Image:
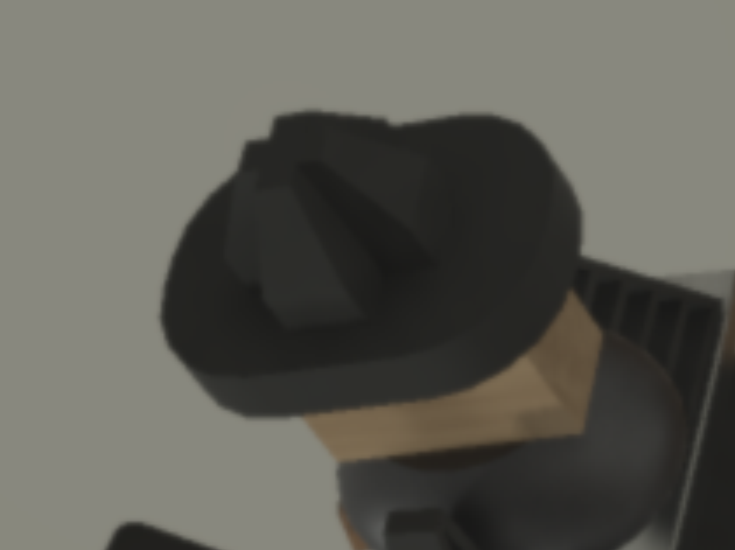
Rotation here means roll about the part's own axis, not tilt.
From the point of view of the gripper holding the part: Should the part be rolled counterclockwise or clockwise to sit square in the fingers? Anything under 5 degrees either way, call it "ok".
ok

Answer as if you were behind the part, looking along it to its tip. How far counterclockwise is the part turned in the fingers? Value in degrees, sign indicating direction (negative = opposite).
-3

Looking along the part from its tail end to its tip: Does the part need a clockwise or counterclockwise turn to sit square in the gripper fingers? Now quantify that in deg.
3 degrees counterclockwise
